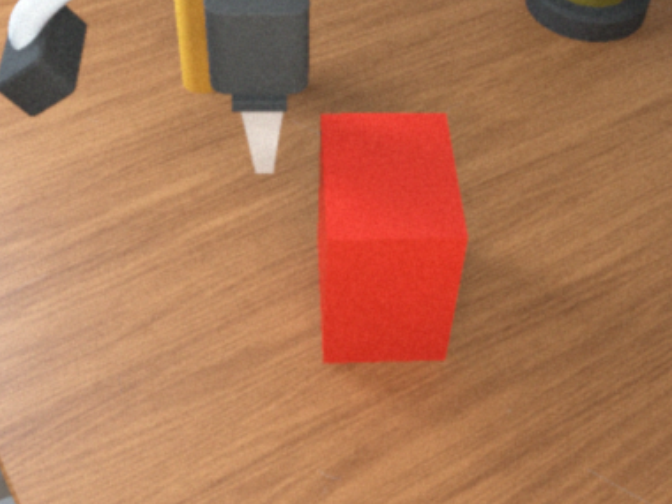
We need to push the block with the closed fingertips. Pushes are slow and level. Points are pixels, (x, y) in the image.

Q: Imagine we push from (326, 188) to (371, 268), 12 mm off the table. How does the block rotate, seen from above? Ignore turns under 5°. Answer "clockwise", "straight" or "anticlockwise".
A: straight
